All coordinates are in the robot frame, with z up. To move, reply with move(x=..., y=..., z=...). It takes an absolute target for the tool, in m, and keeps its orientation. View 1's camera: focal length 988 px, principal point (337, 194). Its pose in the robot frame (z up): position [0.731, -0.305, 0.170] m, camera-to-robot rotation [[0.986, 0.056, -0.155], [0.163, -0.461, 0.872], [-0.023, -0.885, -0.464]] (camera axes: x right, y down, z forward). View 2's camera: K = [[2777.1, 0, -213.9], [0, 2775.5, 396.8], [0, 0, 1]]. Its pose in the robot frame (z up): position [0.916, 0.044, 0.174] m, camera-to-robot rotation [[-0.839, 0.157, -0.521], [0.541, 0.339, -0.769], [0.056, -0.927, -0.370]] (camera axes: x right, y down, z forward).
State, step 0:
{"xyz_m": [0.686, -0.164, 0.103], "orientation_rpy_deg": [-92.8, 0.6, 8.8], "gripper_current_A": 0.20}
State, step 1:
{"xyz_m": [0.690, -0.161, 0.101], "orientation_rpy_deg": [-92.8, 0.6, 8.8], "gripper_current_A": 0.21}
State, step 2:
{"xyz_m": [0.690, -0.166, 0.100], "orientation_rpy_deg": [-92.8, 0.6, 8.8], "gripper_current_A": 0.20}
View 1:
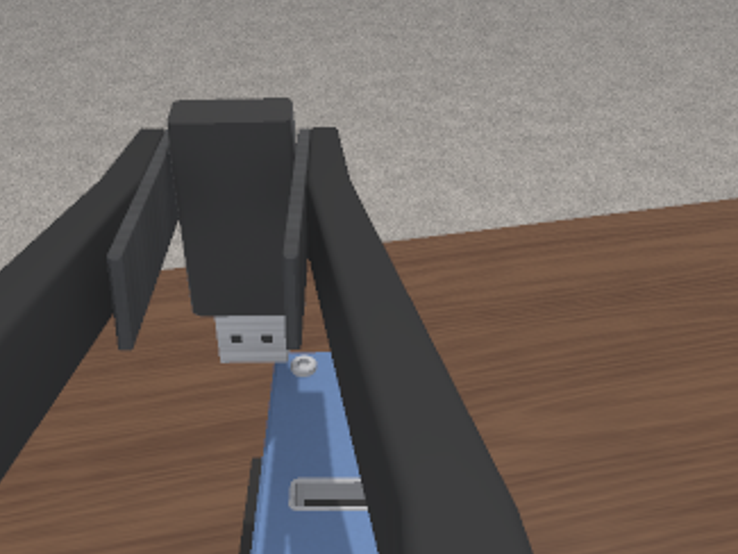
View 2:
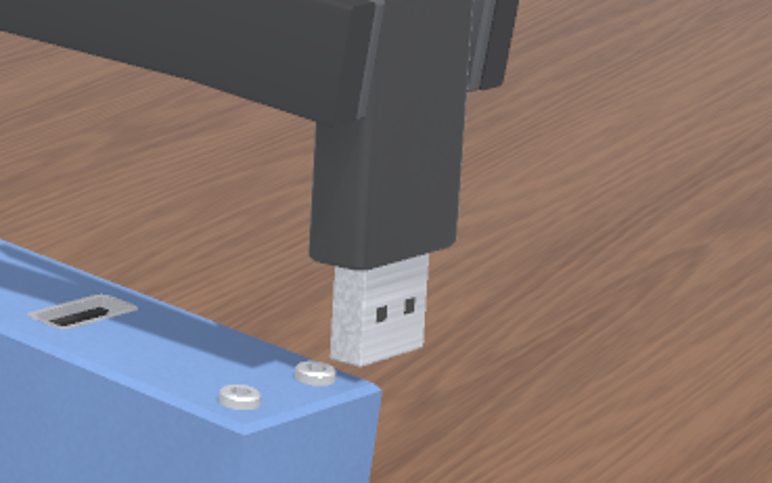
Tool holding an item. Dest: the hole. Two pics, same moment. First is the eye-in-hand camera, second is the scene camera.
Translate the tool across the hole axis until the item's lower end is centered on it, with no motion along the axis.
move(x=0.709, y=-0.196, z=0.100)
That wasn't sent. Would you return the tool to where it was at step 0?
move(x=0.686, y=-0.164, z=0.103)
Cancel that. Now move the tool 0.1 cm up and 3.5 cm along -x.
move(x=0.655, y=-0.166, z=0.101)
